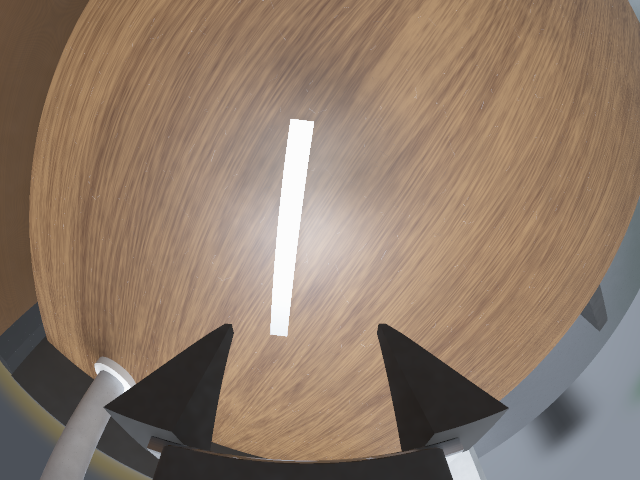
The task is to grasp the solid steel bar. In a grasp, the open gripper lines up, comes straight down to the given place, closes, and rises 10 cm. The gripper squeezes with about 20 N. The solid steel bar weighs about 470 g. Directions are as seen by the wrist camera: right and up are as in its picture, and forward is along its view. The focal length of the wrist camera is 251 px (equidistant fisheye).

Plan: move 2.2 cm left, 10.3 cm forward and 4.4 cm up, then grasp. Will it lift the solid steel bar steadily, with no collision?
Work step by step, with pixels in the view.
Open fingertips: (246, 242) and (329, 241)
Their height above the table: 0.6 cm
Way in: clear.
The fingers overlap it by 1.0 cm from their tips.
Width at the pads: 1.9 cm
Once gripped, the pads press on it about 5° from head-on.
Weight: about 470 g
Center of mass: (287, 242), 0.1 cm horizontally from the middle of where it's gripped
The pads can hold that.
Answer: Yes
